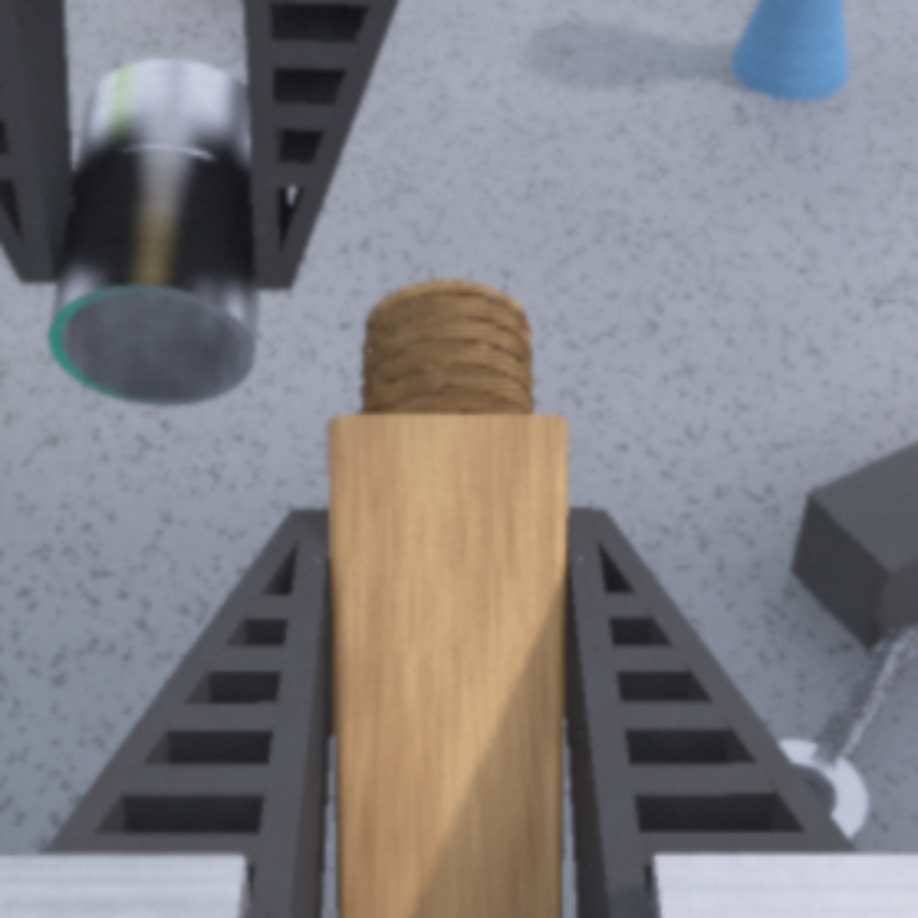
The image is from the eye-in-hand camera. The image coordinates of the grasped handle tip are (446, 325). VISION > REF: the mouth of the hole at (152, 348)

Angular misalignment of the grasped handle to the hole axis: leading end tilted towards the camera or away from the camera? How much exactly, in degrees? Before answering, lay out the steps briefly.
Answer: If it were straight, the grasped handle would be seen about 53° from end-on
It's seen about 55° from end-on
Its tail end leans 55 - 53 = 2° away from the camera, so its leading end points towards the camera
Answer: Towards, 2°
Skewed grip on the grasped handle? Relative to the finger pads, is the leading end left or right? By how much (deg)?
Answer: 0°
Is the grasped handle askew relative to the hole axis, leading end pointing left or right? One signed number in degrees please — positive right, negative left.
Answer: 0
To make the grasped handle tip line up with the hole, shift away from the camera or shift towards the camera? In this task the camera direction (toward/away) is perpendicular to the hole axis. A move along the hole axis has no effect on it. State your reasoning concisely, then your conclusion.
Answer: Leading end at (446, 325), hole at (152, 348)
Gap along the axis ≈ 1.5 mm
Pushed straight in, it lands at (446, 312)
Its miss has a component of 54.5 px towards the camera
Scale that way ≈ 6.24 px/mm
Offset = 54.5 / 6.24 = 8.7 mm
Answer: Away
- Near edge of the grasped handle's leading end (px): (455, 279)
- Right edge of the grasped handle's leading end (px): (523, 330)
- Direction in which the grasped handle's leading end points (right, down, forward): [0.00, -0.85, 0.53]
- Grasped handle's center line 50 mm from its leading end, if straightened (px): (449, 853)
